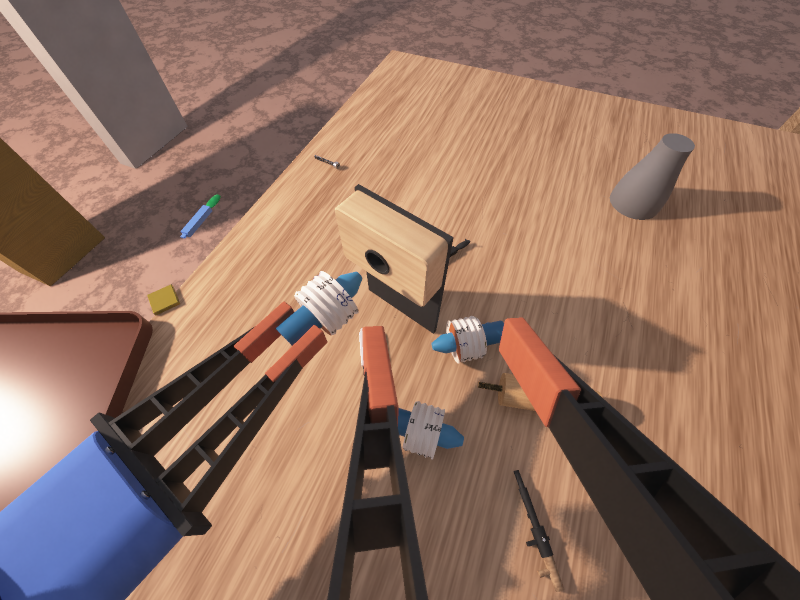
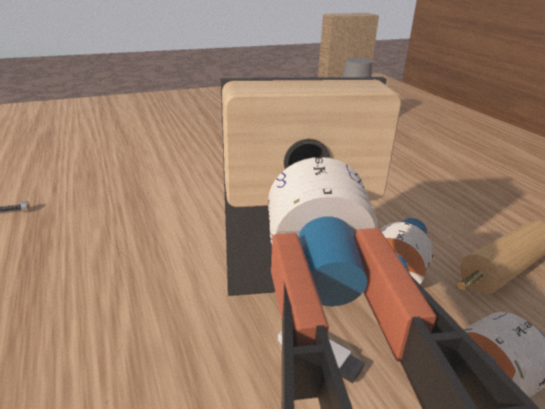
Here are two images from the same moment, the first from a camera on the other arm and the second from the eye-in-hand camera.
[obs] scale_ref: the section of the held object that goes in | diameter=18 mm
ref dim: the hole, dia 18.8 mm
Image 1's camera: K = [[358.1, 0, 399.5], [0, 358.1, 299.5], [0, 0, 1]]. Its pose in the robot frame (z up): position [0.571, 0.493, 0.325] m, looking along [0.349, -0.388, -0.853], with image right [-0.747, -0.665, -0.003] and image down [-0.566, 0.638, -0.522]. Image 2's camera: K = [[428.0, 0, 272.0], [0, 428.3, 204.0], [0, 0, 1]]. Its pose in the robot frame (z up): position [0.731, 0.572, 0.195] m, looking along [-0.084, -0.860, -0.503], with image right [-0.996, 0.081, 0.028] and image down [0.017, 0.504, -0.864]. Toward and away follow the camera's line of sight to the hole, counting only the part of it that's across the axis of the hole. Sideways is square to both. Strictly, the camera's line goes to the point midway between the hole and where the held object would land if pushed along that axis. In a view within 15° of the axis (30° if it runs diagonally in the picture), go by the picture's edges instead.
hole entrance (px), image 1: (376, 262)
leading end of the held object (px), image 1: (359, 275)
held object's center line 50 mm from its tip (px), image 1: (307, 320)
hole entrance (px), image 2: (307, 162)
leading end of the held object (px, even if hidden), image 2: (311, 175)
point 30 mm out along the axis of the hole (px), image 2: (322, 190)
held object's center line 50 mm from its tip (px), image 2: (327, 246)
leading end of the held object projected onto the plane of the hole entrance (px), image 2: (303, 160)
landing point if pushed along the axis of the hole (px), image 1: (374, 260)

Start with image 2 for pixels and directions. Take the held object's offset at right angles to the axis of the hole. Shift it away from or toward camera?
Away

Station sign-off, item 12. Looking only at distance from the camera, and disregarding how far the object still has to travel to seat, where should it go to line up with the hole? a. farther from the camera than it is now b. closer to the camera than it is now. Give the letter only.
a

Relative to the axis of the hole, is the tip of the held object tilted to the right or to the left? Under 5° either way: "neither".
right

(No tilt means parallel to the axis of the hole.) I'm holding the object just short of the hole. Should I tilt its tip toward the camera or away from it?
Away from the camera.

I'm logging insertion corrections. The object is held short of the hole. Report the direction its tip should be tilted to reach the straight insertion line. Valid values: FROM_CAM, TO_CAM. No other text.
FROM_CAM

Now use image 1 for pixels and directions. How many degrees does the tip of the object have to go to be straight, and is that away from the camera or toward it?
7°, away from the camera

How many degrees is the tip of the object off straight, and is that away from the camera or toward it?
7°, toward the camera
